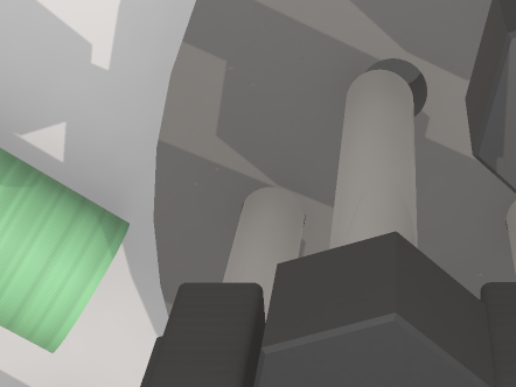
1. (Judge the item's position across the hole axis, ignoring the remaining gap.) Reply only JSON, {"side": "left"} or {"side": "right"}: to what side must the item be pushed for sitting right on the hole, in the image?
{"side": "right"}
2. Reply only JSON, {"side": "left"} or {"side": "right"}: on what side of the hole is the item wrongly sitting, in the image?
{"side": "left"}
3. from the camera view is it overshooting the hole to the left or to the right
to the left
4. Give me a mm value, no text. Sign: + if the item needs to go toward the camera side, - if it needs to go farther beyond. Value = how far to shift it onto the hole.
0.7
